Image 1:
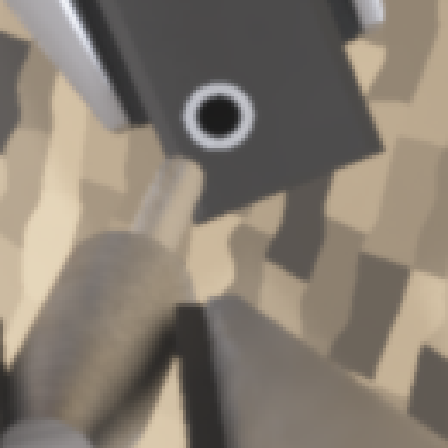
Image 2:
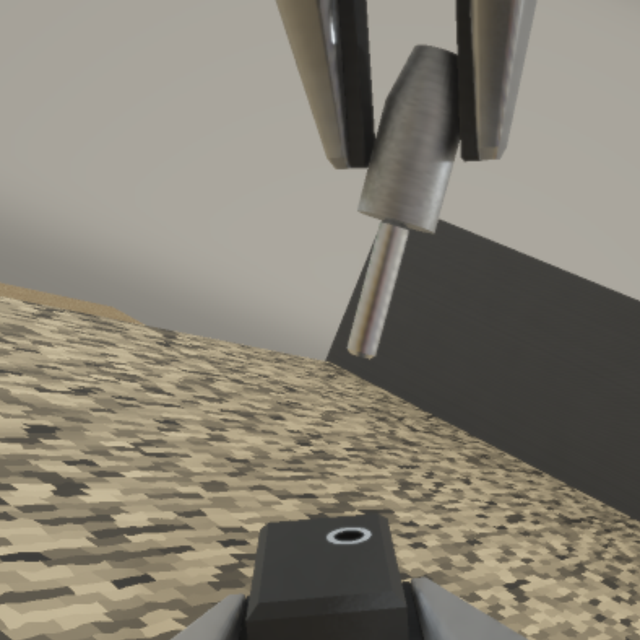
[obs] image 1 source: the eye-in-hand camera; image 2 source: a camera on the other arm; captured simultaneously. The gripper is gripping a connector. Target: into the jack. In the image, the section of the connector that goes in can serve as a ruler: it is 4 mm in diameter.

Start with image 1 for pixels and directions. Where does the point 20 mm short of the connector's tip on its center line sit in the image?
(121, 304)
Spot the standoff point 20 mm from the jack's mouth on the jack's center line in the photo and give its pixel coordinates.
(234, 180)
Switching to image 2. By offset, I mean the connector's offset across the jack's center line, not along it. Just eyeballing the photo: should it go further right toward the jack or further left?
It should go further left.
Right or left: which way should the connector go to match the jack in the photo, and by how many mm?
Left, 4 mm
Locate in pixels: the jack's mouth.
(348, 535)
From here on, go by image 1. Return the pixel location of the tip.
(182, 174)
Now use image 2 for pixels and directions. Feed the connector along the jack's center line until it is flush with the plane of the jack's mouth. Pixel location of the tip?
(373, 545)
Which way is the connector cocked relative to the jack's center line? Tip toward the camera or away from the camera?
toward
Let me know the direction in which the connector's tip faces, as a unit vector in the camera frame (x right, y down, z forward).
[-0.27, 0.94, 0.21]
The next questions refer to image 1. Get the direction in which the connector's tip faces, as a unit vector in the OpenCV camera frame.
[0.21, -0.47, 0.86]
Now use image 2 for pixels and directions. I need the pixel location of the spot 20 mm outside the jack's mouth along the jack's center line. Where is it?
(338, 405)
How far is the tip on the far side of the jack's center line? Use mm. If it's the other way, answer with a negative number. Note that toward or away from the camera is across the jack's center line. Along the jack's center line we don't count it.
-5
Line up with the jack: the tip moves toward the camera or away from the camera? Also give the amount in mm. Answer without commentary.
away, 5 mm
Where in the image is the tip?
(360, 355)
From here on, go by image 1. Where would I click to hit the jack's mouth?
(218, 116)
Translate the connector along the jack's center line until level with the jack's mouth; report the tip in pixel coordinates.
(167, 86)
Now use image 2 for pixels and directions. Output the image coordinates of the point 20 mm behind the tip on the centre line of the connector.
(399, 206)
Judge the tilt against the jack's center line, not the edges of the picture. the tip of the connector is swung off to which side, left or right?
left
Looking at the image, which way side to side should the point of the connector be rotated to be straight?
Right
